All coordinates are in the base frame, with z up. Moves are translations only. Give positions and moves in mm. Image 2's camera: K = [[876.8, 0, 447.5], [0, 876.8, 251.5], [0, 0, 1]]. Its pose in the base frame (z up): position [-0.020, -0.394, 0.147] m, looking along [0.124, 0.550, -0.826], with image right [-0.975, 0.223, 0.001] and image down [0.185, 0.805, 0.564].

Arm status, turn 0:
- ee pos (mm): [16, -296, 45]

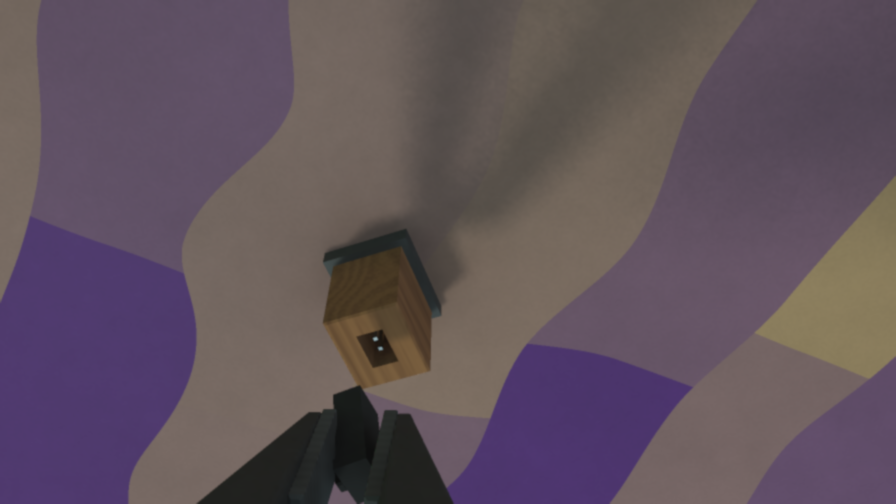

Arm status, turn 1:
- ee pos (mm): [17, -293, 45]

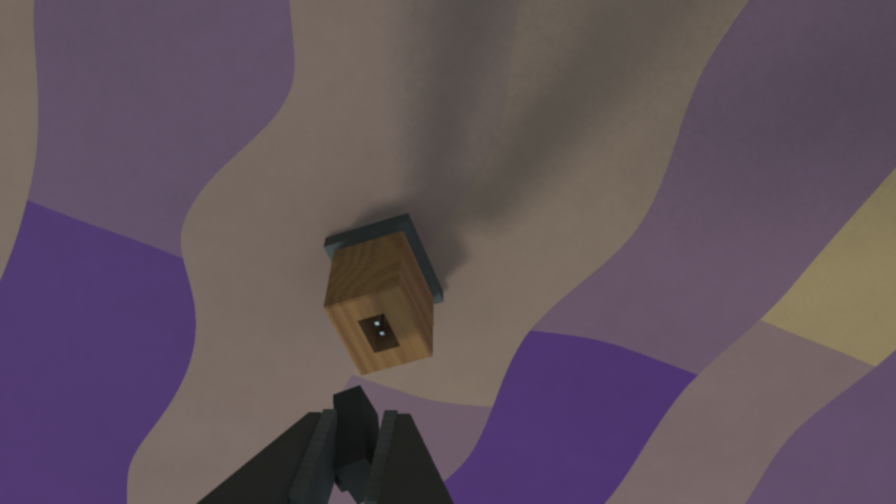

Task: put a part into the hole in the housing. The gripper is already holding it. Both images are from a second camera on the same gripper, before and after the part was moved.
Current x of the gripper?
17 mm
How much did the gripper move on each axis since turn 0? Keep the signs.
[1, 3, 0]
